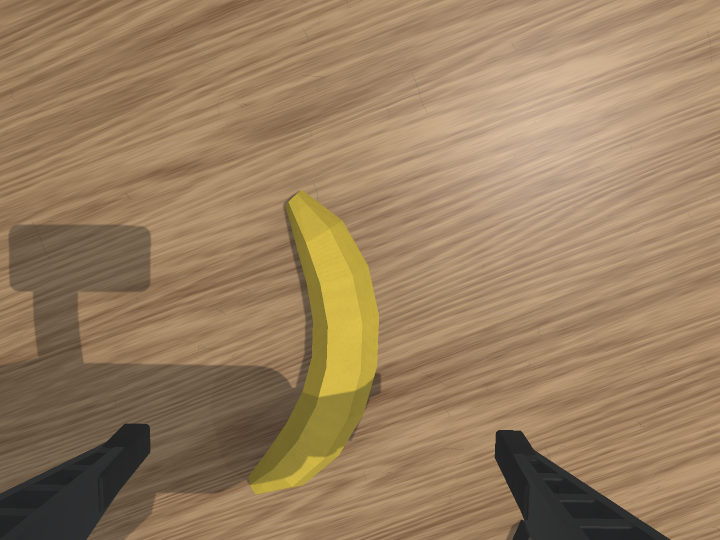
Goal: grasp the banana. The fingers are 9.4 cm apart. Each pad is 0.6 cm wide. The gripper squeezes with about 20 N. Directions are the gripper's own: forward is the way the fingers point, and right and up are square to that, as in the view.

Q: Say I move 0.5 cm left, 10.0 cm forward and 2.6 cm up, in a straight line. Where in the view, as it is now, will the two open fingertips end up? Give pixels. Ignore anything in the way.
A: (217, 287) and (437, 291)

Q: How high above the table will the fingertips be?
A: 0.6 cm

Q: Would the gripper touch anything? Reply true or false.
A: false
